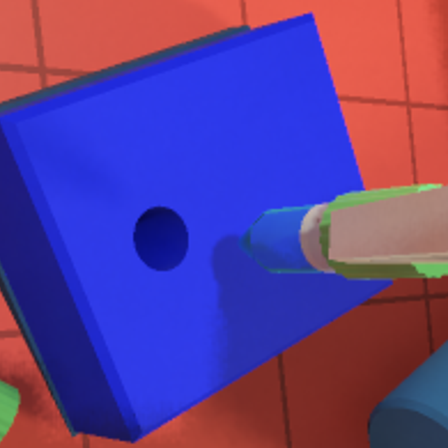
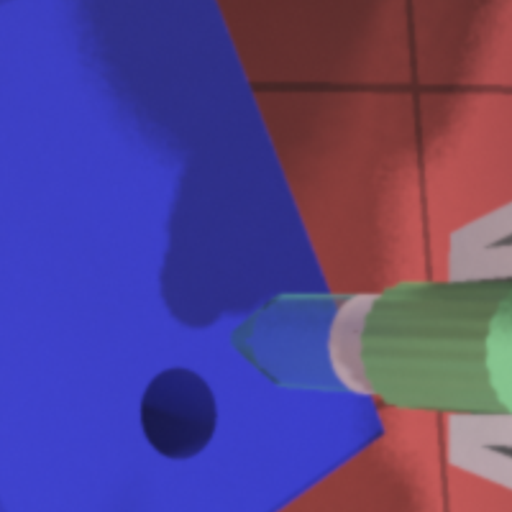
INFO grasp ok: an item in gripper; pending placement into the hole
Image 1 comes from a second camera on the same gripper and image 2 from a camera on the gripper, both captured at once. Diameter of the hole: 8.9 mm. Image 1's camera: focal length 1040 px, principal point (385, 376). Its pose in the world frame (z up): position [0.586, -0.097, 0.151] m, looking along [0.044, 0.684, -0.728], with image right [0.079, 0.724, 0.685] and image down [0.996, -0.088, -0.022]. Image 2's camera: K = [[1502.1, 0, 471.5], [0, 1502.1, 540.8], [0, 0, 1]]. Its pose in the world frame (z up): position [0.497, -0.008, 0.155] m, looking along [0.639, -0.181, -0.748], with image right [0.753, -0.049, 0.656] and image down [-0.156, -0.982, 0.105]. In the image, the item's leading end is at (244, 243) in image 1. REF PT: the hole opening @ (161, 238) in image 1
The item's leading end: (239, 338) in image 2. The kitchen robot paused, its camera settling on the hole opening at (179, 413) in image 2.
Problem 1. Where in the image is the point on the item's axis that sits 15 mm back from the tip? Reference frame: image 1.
(313, 238)

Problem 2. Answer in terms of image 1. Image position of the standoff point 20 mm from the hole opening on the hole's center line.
(253, 233)

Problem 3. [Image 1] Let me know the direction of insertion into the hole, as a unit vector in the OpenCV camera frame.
[-0.71, -0.06, 0.70]

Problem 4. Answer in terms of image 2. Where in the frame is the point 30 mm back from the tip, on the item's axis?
(471, 348)

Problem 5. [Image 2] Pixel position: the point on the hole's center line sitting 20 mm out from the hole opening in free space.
(312, 413)

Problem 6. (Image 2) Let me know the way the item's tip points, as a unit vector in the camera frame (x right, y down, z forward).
[-0.71, -0.12, 0.69]

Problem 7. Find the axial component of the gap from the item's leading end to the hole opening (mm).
9.4 mm

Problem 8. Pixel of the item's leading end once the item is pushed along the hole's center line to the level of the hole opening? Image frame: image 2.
(179, 342)

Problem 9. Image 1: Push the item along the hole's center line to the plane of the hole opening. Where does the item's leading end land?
(202, 245)

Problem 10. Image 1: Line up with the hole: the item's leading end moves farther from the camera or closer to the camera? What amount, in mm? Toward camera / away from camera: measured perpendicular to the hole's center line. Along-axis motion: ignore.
closer, 6.7 mm

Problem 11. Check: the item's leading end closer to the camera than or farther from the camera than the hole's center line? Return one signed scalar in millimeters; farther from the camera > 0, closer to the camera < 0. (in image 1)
6.7

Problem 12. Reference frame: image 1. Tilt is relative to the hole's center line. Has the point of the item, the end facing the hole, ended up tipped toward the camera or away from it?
Away from it

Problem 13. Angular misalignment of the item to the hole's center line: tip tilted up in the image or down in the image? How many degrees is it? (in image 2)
up, 3°
